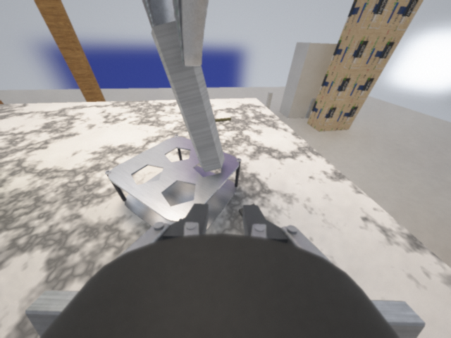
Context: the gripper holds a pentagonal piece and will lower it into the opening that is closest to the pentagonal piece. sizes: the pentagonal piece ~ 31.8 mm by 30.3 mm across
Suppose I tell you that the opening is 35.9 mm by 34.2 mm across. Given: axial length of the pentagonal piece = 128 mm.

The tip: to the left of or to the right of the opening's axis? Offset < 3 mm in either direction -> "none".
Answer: Right

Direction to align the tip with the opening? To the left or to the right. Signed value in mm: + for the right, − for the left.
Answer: -5.5

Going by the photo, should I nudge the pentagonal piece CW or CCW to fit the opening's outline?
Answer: Nudge it 14° CCW.

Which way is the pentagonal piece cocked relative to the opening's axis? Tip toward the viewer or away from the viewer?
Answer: Toward

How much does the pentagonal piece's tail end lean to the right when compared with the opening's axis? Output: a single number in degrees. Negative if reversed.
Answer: -13

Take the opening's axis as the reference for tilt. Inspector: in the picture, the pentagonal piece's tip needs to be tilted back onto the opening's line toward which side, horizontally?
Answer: Left

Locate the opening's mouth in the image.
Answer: (208, 167)

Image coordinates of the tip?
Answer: (212, 164)

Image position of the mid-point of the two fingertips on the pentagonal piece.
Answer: (180, 63)

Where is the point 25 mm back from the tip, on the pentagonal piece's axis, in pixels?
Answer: (207, 146)

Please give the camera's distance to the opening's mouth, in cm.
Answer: 19.4 cm

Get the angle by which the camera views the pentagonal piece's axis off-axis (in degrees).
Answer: 58

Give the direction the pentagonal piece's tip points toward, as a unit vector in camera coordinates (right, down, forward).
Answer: [0.21, 0.79, 0.57]

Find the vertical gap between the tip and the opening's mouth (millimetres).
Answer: 4.3

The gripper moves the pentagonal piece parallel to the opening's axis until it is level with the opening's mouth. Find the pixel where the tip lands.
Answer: (212, 166)
